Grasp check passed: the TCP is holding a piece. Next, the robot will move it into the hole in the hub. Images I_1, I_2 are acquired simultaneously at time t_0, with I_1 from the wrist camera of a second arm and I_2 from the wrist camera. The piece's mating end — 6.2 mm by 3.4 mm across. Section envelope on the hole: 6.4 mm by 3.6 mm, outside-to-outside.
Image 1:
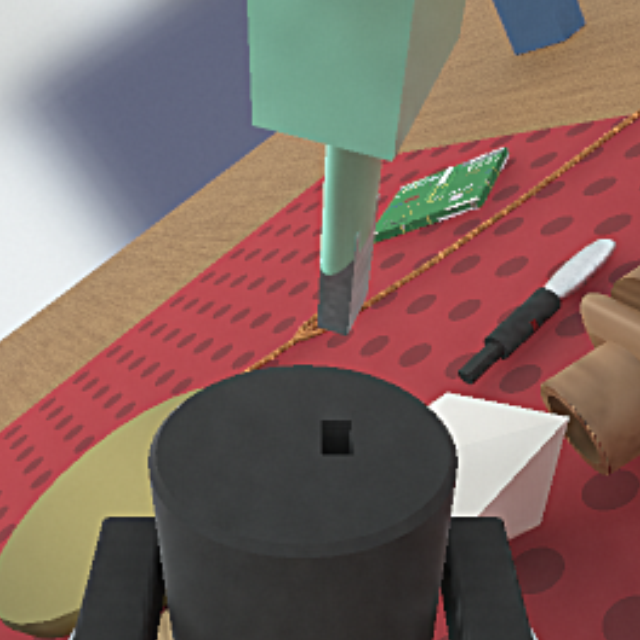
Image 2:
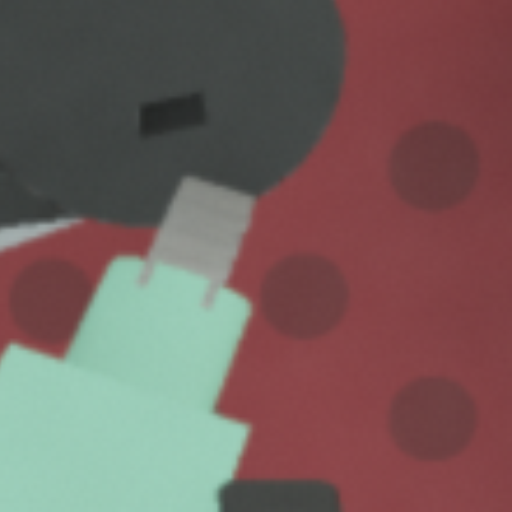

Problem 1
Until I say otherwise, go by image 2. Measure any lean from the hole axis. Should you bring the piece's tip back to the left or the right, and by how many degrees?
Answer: The left, 20°
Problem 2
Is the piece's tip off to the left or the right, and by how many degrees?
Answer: The right, 20°
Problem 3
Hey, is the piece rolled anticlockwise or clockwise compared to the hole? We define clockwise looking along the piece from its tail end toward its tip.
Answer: Clockwise
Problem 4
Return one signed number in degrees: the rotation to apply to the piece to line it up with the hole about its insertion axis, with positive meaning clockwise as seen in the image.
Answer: -22
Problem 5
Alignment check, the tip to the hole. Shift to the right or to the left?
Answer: Left
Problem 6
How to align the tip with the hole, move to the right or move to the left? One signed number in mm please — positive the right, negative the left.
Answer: -3
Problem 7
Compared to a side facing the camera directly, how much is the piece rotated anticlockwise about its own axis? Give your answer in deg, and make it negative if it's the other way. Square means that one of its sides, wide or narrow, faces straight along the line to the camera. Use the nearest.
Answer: +7
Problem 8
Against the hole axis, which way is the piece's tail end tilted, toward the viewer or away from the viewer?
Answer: Away
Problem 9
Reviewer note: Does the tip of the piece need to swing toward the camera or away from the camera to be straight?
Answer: The tip needs to swing 3° away from the camera.
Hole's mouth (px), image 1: [337, 437]
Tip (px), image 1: [342, 312]
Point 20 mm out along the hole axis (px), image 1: [342, 274]
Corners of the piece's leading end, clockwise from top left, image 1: [337, 288], [367, 296], [347, 337], [317, 328]
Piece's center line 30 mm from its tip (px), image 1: [365, 39]
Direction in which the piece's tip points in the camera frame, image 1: [-0.02, 0.59, 0.81]
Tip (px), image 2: [216, 200]
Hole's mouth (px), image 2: [170, 115]
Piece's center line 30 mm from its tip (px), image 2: [103, 463]
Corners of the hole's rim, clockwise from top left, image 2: [132, 106], [201, 91], [208, 123], [140, 138]
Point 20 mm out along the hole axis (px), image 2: [184, 245]
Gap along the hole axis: 14 mm
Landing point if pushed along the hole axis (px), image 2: [204, 111]
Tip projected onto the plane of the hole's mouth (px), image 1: [338, 421]
